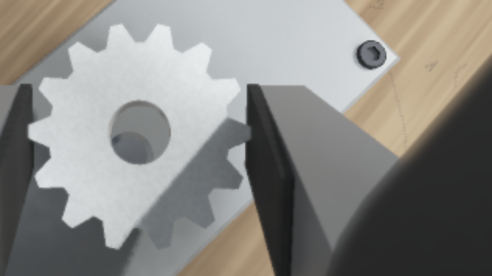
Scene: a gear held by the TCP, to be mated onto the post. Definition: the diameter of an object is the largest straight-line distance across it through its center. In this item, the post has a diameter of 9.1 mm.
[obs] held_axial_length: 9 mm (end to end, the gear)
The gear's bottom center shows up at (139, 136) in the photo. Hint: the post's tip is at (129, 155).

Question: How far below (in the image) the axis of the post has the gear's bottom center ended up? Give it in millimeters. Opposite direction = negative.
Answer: -3

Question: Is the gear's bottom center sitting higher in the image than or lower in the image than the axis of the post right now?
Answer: higher

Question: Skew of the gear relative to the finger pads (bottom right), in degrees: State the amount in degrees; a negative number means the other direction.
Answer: 0.8

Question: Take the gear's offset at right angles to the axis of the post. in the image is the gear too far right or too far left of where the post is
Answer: too far right

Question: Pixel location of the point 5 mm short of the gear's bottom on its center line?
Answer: (139, 134)

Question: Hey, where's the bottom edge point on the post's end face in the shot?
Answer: (129, 174)

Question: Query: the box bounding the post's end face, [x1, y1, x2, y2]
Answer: [111, 137, 147, 174]

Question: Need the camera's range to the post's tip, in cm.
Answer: 15.3 cm

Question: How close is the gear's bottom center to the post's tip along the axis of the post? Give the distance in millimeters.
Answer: Unclear when looking along the axis: about 0 to 14 mm. A side view would settle it.

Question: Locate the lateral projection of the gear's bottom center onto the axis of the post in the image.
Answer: (129, 154)

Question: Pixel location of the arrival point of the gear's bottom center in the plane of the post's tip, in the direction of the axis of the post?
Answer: (139, 138)

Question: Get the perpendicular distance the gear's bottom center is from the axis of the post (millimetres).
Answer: 4 mm
